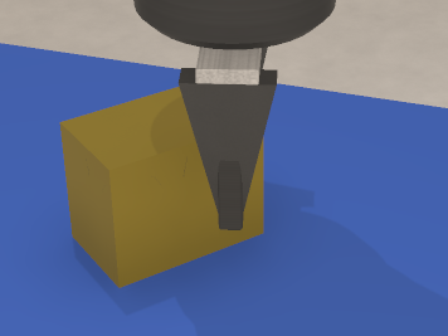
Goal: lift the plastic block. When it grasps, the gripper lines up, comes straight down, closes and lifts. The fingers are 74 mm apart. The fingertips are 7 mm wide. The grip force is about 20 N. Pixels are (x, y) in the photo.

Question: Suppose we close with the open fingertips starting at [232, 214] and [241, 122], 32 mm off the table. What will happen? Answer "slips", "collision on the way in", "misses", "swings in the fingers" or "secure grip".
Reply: slips
